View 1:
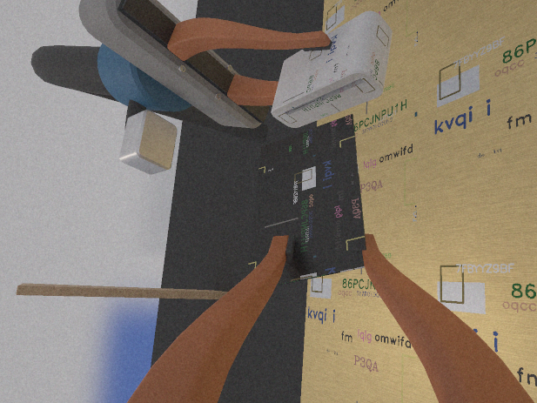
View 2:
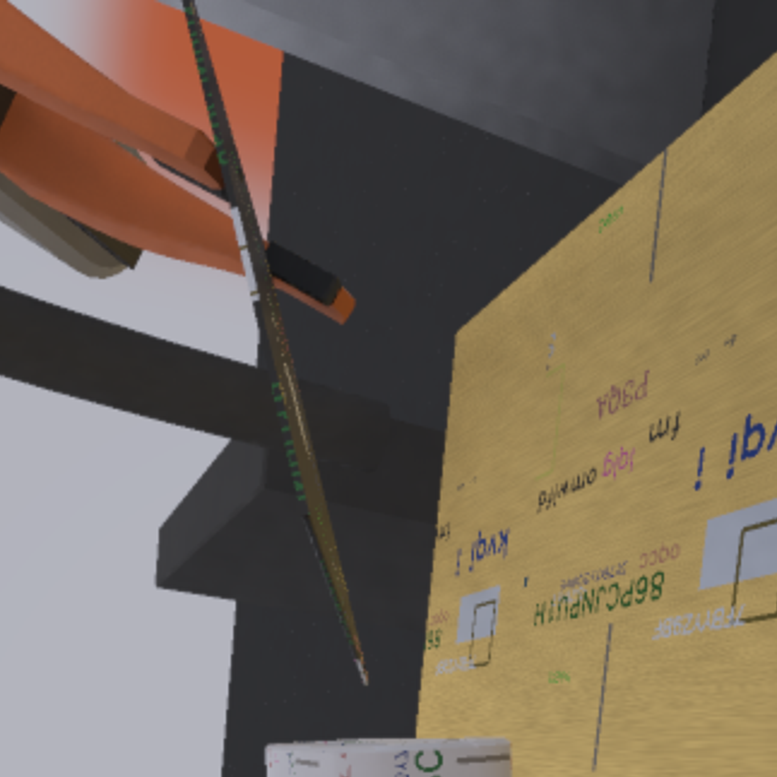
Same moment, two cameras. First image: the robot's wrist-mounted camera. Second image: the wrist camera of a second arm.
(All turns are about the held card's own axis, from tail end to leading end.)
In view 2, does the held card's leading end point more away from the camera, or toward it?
Toward
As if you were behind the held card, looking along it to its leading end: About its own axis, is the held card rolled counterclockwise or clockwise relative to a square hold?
Counterclockwise
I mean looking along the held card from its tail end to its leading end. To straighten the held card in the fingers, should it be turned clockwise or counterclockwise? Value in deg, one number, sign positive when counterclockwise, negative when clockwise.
-23
